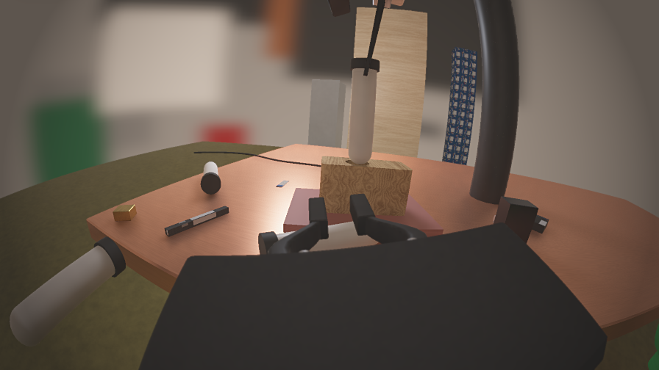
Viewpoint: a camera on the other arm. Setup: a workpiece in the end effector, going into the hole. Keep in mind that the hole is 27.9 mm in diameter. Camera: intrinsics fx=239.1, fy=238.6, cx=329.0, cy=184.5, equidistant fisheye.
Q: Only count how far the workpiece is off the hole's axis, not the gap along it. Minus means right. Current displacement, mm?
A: -2.0 mm
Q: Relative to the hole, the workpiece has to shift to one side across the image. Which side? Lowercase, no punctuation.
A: left
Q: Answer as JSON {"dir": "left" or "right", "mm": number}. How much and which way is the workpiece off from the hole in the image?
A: {"dir": "right", "mm": 2.0}
